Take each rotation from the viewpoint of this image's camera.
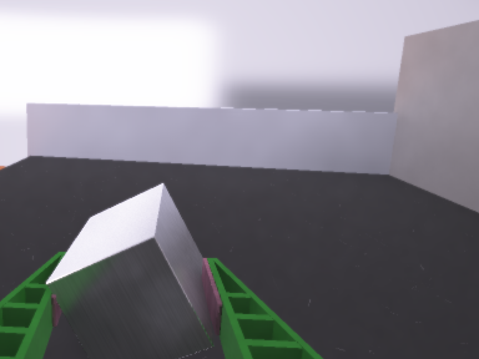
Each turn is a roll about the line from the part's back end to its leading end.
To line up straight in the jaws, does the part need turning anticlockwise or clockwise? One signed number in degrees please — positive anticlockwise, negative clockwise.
-29.3
